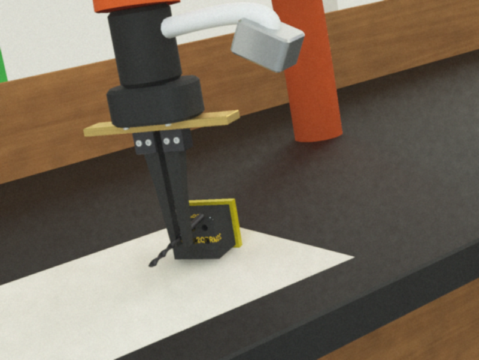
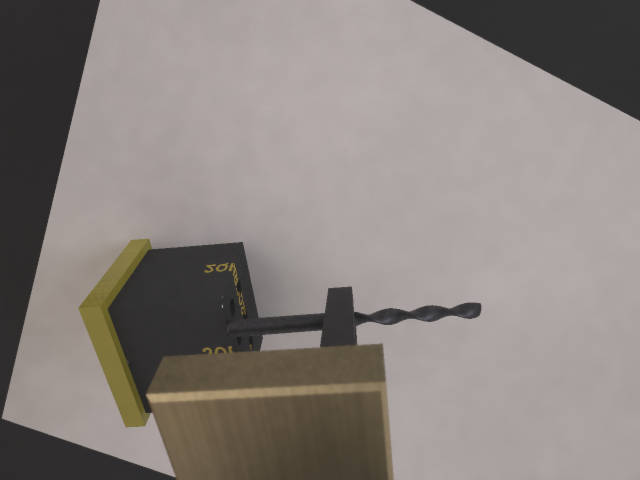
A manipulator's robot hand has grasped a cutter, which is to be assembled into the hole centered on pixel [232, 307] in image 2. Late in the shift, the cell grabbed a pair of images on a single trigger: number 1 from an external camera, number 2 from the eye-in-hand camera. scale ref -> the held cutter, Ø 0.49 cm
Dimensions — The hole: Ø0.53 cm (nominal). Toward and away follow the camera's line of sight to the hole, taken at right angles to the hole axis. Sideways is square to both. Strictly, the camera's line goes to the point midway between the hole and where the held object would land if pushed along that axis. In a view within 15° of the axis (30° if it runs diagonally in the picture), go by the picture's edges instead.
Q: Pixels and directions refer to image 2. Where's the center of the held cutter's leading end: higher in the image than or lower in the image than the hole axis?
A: lower
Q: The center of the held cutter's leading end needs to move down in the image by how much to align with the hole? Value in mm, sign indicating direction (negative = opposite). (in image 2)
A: -6
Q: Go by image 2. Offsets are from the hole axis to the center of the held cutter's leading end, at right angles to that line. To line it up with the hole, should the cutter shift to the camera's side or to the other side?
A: the other side
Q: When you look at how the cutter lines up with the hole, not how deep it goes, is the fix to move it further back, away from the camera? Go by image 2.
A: Yes
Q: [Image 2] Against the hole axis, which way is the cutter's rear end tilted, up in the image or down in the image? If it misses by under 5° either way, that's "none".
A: none
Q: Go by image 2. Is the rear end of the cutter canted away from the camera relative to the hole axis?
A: yes
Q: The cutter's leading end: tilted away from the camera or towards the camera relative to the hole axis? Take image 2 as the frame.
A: towards
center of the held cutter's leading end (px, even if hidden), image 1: (201, 215)
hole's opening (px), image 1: (204, 227)
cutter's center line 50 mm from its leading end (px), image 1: (168, 249)
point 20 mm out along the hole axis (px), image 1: (193, 236)
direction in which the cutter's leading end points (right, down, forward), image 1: [0.46, -0.45, 0.77]
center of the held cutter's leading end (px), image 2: (227, 328)
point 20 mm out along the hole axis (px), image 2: (299, 303)
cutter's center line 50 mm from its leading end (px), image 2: (402, 315)
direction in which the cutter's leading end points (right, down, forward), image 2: [-0.99, 0.06, -0.12]
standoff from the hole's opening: 1 mm
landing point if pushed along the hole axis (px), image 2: (225, 328)
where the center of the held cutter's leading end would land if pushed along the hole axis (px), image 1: (202, 215)
